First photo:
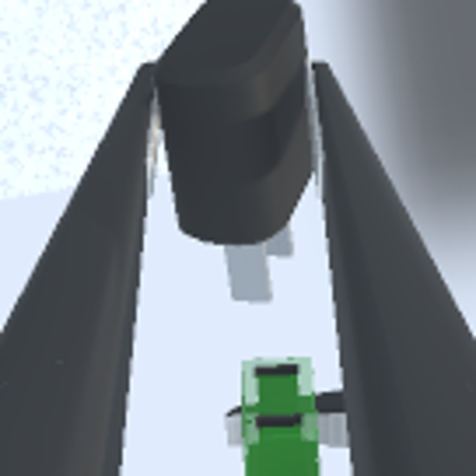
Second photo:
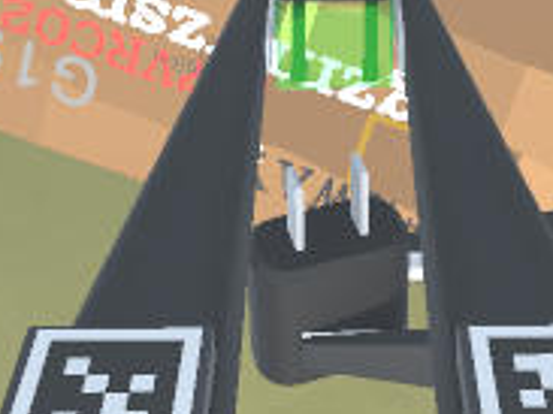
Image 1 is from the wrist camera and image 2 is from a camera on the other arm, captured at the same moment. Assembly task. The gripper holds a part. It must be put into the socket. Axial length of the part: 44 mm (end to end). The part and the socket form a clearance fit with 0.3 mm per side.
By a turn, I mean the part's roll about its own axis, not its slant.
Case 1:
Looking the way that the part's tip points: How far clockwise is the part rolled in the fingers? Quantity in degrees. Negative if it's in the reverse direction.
+18
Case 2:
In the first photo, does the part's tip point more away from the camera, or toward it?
Away
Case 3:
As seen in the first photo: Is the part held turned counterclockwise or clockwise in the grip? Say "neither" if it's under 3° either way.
Clockwise
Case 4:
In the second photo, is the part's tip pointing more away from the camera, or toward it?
Toward
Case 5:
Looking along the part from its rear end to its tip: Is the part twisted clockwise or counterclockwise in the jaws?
Clockwise
